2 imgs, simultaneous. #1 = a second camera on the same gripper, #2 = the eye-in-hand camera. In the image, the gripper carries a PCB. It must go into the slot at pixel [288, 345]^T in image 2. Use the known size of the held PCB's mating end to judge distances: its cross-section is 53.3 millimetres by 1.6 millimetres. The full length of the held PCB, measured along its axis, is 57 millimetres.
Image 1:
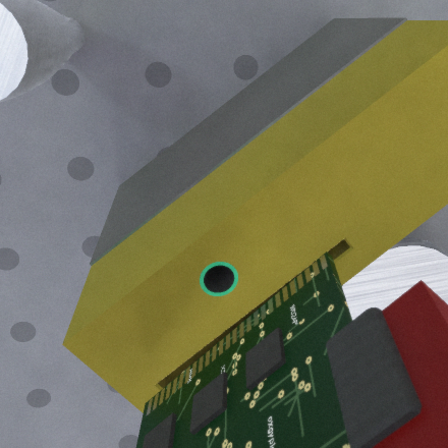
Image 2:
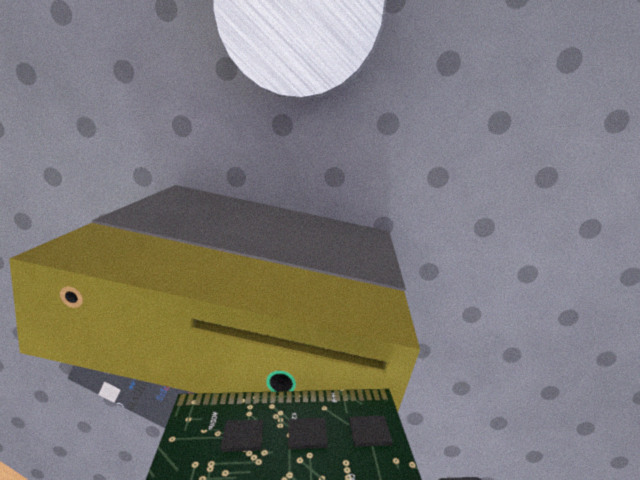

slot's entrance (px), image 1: [254, 316]
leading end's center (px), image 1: [233, 333]
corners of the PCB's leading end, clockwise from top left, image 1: [147, 400], [323, 253], [329, 257], [153, 404]
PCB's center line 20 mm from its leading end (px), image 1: [232, 426]
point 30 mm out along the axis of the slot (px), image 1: [281, 426]
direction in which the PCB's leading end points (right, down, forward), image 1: [-0.06, -0.36, 0.93]
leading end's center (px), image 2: [286, 393]
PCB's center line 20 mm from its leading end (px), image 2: [286, 464]
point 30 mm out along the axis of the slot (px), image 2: [262, 437]
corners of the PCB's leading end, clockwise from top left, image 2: [181, 393], [386, 388], [386, 392], [182, 398]
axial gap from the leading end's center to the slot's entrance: 1.01 cm
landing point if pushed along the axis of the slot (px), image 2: [292, 366]
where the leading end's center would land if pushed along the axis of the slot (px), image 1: [228, 304]
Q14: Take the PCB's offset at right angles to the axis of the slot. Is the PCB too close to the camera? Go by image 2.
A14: No.
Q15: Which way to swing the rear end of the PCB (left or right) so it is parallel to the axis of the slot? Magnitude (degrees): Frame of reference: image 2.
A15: left, 9°
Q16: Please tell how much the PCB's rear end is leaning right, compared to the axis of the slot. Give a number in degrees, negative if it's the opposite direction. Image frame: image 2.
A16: 9
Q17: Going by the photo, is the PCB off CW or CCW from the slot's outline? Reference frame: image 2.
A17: It's off 9° CCW.
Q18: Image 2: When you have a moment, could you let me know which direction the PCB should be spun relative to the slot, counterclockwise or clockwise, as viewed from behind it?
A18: Clockwise
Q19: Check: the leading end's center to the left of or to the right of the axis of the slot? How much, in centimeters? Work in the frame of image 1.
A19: left, 0.52 cm
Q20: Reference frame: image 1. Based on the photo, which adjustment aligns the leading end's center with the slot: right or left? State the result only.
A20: right
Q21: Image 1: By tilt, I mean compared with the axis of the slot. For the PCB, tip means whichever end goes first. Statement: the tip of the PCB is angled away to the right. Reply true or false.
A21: true
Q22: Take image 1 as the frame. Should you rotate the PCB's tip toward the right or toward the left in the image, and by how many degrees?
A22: Toward the left, 8°
